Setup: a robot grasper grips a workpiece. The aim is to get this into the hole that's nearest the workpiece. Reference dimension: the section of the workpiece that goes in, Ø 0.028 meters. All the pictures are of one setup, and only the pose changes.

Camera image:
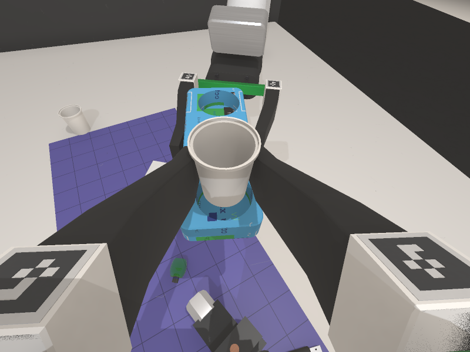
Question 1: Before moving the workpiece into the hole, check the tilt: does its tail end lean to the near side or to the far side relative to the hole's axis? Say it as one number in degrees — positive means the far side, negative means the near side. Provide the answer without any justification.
0.0
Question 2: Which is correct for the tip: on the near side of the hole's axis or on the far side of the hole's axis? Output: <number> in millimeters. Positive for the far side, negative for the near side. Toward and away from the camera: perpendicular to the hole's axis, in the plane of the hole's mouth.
0.0

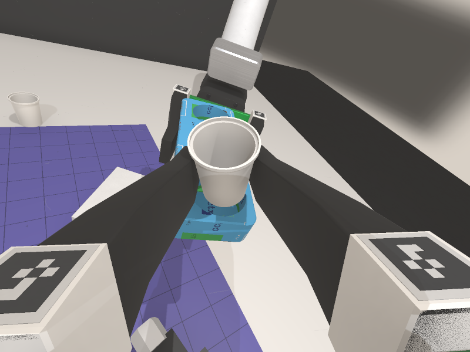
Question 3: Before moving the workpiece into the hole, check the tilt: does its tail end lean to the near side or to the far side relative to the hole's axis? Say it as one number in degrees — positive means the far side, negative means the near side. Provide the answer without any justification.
-15.4

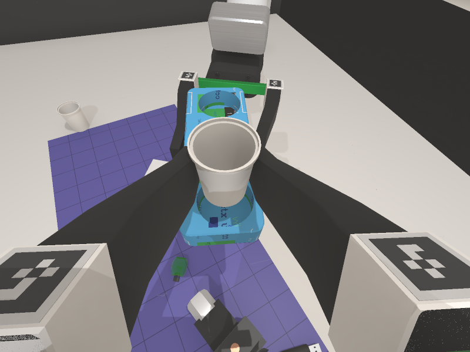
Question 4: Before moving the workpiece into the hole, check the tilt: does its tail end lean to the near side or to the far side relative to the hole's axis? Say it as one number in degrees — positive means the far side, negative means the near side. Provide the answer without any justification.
0.0
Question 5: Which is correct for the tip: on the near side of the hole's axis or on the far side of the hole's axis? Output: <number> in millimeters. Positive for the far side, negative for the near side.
4.0

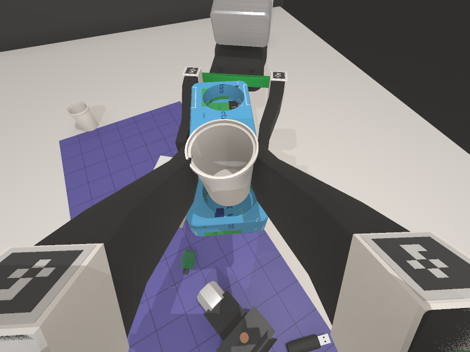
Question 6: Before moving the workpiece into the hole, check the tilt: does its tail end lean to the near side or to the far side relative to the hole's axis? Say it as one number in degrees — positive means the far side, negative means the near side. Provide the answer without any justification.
-3.7
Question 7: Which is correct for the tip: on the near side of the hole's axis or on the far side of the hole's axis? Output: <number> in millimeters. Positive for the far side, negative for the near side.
-1.1

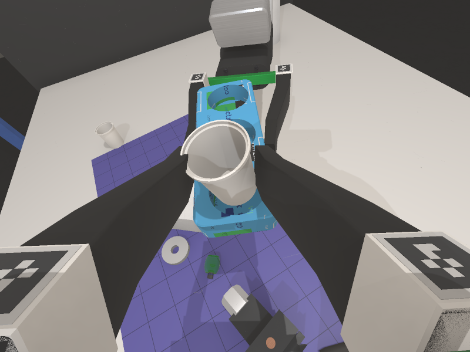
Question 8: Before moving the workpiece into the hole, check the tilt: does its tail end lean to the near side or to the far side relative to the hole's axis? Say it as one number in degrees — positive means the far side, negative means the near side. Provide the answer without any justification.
-4.6
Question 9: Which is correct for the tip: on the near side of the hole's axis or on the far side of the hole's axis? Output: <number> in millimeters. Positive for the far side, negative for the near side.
-0.1

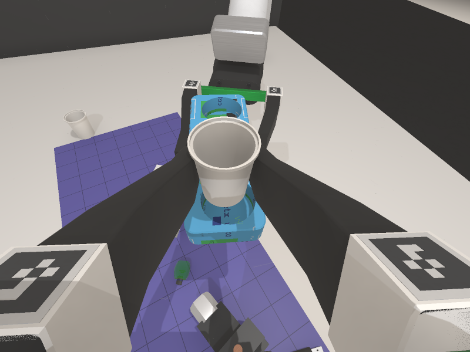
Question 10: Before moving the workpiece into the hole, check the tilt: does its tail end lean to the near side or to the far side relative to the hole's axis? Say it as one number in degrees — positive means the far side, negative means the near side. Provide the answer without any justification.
-0.4
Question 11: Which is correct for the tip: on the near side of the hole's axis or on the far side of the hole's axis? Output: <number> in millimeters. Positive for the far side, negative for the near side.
-0.3

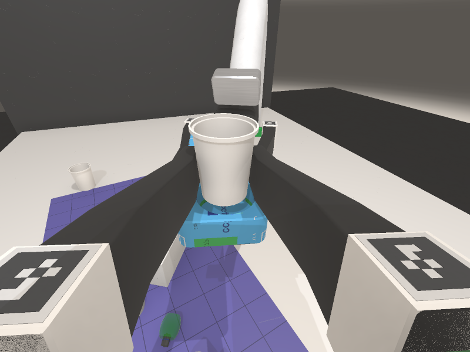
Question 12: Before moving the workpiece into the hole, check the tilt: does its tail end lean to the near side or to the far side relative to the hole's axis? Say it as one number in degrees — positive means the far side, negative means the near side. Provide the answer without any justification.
0.0
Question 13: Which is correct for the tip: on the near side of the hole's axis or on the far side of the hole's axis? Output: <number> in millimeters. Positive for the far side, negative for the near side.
-2.6

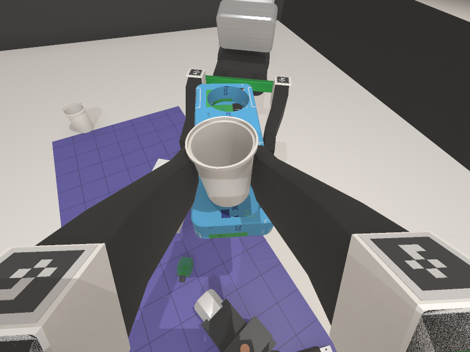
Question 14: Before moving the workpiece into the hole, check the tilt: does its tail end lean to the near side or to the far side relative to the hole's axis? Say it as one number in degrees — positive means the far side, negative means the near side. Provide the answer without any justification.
0.5
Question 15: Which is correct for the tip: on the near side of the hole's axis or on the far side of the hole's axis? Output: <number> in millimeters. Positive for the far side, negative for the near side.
-0.5
